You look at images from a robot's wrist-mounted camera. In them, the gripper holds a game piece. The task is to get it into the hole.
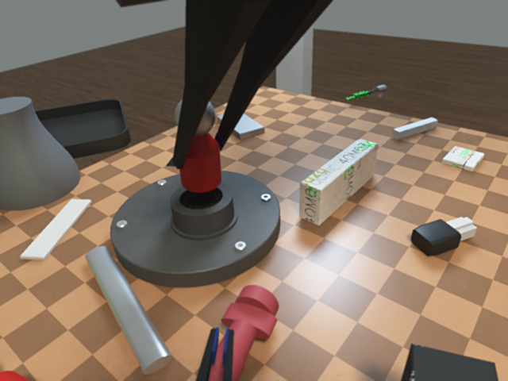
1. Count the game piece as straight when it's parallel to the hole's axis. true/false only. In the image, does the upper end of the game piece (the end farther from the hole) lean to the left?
false
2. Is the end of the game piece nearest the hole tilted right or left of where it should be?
left
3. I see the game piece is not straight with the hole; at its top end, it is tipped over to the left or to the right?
It is tipped to the right.
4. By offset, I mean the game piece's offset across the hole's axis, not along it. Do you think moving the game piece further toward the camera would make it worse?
No
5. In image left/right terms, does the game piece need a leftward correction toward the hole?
Yes
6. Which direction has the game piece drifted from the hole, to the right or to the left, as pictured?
It has drifted to the right.
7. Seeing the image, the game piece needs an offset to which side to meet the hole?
The left
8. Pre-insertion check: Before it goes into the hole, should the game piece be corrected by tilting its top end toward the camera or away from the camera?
Its top end should be tilted 4° away from the camera.
